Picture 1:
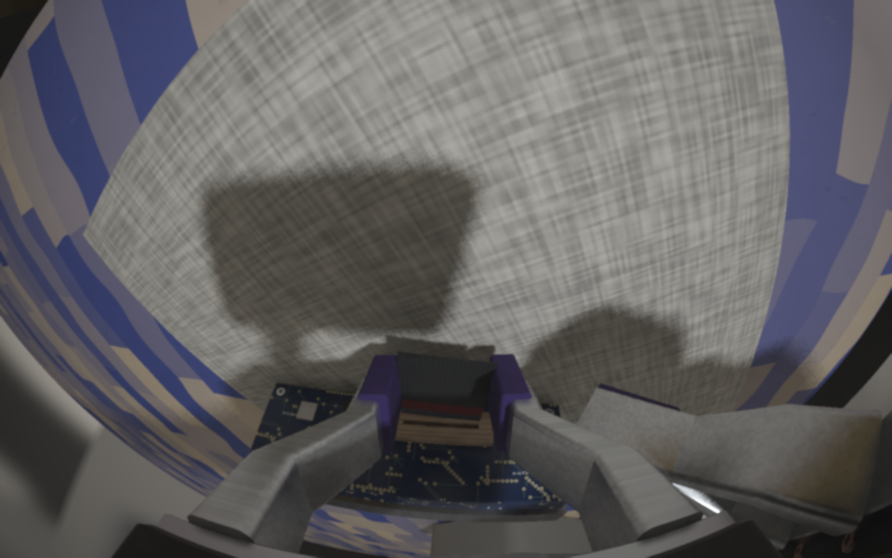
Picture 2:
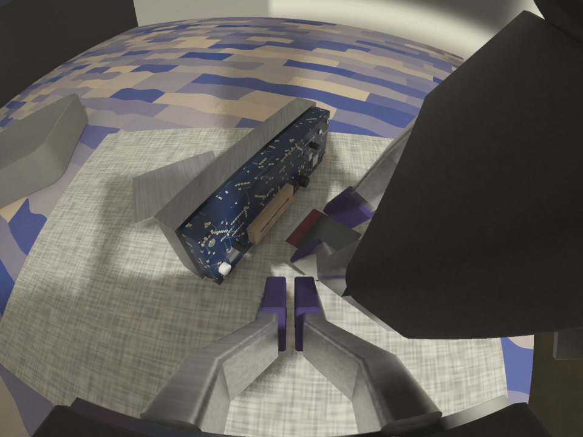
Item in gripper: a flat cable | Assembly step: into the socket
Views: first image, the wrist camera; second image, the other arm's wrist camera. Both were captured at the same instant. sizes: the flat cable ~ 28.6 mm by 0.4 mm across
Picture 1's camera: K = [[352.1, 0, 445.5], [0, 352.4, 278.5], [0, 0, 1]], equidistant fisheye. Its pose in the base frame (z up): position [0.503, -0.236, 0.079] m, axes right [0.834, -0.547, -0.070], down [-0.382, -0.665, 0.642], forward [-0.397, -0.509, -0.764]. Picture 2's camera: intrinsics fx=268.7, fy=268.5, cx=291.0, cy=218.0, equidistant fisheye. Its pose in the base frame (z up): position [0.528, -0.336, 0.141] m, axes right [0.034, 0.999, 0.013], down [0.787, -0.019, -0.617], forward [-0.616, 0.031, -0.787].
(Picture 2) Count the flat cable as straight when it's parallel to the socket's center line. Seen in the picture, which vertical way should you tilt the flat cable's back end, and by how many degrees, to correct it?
Up, 4°
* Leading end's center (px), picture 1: [440, 416]
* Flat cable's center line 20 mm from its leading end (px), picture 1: [444, 388]
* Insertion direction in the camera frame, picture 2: [-0.86, -0.41, 0.31]
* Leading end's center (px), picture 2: [294, 220]
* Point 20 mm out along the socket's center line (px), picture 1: [440, 399]
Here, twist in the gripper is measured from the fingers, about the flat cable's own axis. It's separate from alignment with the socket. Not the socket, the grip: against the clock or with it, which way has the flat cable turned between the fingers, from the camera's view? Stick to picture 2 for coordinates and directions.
with
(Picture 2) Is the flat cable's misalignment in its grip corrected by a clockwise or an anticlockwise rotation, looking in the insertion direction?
Anticlockwise
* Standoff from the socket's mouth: 13.2 mm
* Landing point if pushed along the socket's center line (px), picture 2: [274, 211]
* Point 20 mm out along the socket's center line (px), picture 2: [304, 228]
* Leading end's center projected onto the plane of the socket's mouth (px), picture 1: [440, 432]
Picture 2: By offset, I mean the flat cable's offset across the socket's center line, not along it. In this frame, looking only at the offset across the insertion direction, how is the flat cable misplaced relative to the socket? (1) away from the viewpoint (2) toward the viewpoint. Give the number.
2
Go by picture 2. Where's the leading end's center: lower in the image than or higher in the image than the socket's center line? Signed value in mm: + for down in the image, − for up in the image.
-1.7
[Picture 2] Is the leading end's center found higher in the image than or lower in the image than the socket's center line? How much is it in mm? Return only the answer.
1.7 mm higher
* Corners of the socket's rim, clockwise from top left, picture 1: [403, 419], [478, 424], [478, 428], [403, 423]
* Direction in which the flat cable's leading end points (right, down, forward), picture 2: [-0.82, -0.46, 0.35]
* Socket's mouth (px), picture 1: [440, 424]
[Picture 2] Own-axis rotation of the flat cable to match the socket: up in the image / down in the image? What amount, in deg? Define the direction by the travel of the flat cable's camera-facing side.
1° down
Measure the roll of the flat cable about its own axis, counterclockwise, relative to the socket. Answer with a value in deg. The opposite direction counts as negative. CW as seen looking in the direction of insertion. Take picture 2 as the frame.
-1
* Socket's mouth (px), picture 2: [275, 214]
